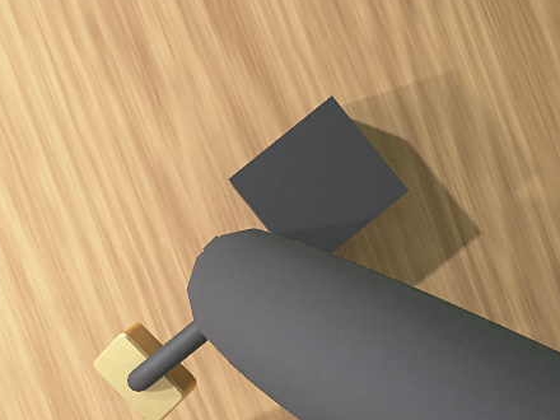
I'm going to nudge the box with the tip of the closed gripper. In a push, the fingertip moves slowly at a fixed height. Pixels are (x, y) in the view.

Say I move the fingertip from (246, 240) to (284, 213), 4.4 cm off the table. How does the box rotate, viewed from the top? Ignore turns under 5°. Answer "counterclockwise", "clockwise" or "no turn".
no turn
